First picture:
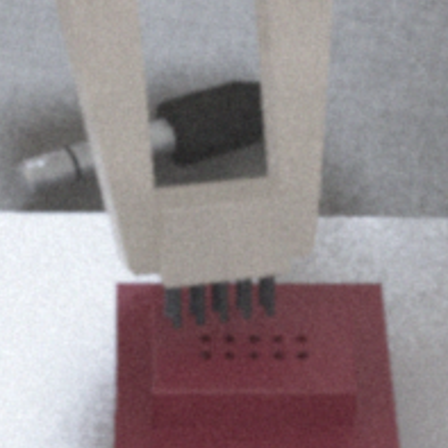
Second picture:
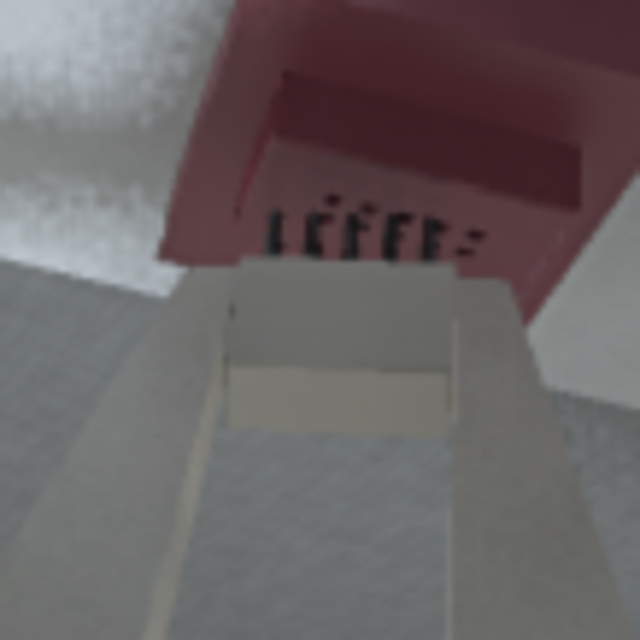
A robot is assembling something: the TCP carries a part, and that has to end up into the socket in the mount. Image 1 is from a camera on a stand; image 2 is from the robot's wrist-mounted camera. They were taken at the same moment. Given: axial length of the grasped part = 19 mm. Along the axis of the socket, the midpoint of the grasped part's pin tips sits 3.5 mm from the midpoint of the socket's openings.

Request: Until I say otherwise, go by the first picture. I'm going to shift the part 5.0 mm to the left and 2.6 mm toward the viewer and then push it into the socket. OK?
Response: No. That move goes the wrong way. Tilt the part's rear end 16° toward the viewer, pivoting on its leading end. Roll it 16° clockwise, as seen from its rear end. Move the part 5.0 mm to the right and 2.6 mm toward the viewer. Then guide it straight in.

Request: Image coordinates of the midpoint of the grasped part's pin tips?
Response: (220,315)

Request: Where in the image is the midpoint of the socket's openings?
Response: (253,346)

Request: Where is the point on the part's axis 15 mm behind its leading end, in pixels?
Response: (220,221)

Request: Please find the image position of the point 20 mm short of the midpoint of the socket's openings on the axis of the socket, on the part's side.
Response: (257,243)

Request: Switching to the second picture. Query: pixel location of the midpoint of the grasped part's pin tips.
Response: (352,232)

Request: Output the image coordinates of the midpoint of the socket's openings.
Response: (399,227)

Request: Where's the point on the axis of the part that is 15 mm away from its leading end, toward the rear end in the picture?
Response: (341,359)

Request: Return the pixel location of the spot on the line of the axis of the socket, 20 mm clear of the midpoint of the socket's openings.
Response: (373,432)

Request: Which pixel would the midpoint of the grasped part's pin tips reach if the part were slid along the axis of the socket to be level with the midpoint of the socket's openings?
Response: (357,199)

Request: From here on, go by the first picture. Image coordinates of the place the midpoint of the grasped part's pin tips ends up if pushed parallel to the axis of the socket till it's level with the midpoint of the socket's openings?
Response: (219,332)

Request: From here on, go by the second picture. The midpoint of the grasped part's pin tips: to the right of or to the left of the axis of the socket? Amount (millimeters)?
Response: Left, 4.2 mm

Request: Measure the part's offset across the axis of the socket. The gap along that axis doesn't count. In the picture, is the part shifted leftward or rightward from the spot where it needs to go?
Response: It's shifted leftward.

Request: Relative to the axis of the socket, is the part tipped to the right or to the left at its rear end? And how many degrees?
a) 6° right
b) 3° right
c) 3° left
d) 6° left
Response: b

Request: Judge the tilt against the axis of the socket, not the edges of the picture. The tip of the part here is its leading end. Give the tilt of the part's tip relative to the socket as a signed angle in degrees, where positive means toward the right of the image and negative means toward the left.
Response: -3°
